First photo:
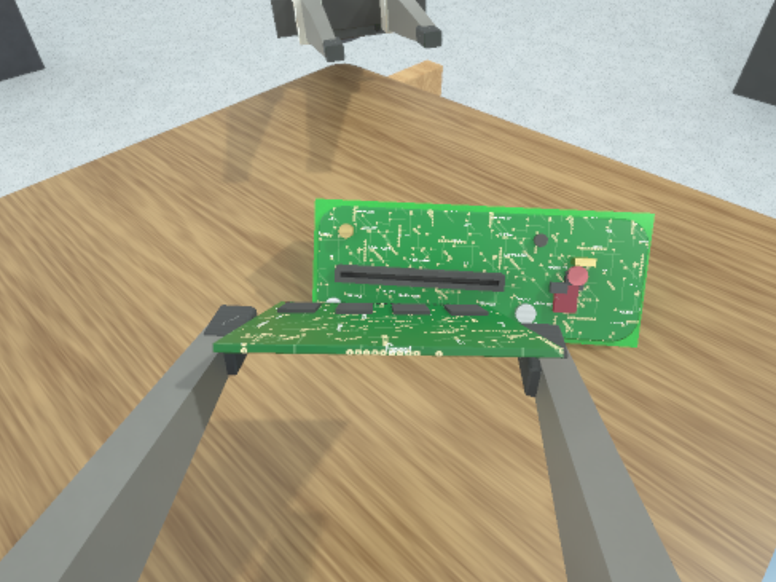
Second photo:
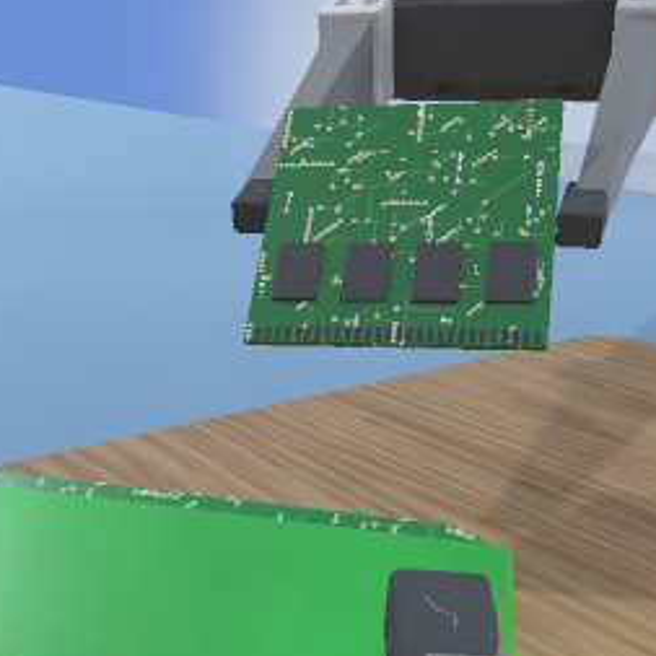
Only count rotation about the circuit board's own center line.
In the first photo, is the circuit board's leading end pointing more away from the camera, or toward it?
Away
